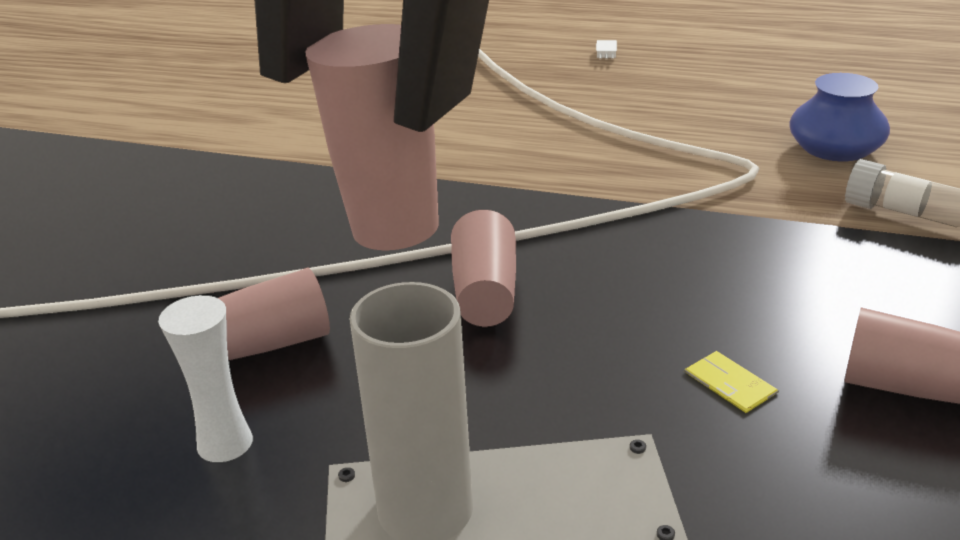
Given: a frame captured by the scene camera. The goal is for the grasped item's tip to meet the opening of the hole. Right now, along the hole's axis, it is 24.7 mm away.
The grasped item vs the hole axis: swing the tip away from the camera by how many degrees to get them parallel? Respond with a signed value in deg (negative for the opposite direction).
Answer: +2
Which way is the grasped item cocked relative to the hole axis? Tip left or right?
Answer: right
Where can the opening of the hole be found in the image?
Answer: (404,312)
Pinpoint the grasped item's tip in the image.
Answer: (395,227)
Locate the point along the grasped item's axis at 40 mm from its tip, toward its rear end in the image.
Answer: (369,65)
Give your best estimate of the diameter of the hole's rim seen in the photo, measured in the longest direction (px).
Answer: 99 px
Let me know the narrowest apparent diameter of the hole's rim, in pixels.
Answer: 57 px
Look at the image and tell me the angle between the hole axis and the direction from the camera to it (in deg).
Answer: 54°
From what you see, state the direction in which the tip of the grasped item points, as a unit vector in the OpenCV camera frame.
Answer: [0.10, 0.84, 0.53]
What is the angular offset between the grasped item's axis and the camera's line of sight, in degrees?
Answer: 61°
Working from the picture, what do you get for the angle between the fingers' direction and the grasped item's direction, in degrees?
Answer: 13°
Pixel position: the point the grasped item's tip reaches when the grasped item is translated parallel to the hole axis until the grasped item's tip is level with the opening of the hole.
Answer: (404,312)
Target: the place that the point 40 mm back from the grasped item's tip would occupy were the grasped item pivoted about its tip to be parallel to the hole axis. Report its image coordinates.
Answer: (378,66)
